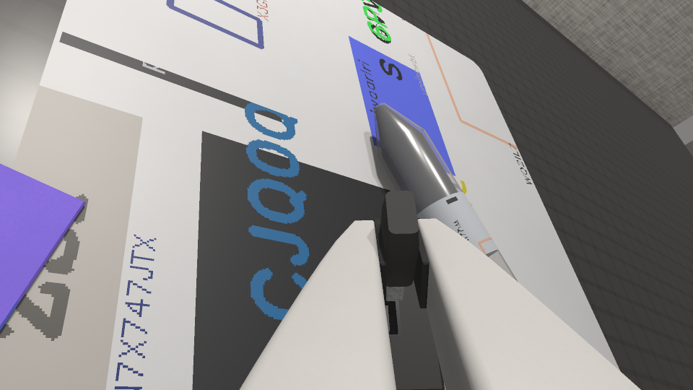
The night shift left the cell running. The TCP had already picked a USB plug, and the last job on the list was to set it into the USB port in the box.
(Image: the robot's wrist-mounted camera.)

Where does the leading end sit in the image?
[393, 283]
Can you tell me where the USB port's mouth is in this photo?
[389, 317]
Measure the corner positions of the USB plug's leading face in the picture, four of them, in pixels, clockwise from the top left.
[384, 267], [398, 266], [402, 301], [387, 301]
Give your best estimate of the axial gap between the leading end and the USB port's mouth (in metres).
0.0231 m
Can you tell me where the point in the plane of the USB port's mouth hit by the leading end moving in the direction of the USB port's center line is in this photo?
[389, 316]
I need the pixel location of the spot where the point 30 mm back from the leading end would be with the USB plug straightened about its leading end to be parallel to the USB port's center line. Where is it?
[399, 226]
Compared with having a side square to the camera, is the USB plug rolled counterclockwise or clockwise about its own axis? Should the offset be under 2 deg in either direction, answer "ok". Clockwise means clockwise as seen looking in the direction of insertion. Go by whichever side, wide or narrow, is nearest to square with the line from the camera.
Counterclockwise
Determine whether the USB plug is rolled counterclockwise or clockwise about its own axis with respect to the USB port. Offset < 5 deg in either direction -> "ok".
ok
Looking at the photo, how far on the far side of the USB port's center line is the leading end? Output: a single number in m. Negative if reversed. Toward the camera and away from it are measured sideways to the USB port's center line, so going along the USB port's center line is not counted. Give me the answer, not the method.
0.0002
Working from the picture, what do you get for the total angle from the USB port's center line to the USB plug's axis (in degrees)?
0 deg
